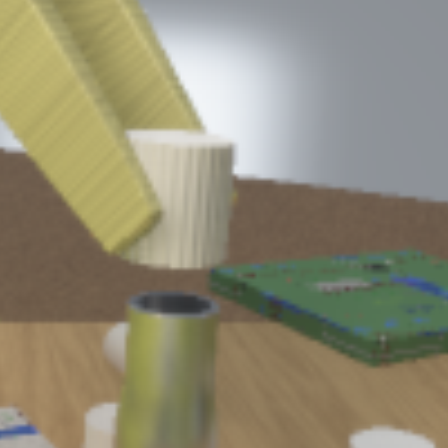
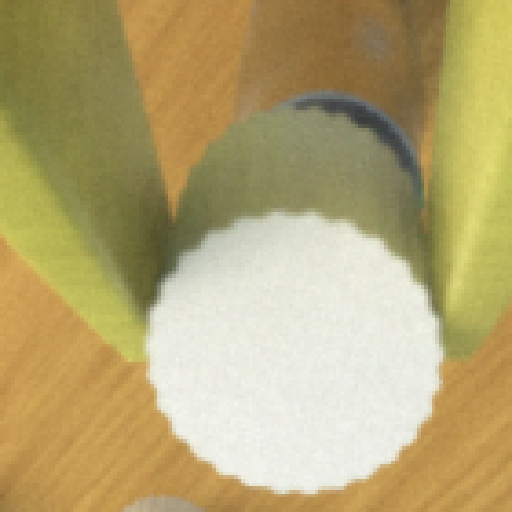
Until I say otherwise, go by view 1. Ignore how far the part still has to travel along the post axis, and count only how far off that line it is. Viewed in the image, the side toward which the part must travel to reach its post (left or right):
Right
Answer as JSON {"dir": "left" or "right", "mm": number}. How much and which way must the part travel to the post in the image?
{"dir": "right", "mm": 1.8}
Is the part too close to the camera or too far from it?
Too close
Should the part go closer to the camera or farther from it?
Farther
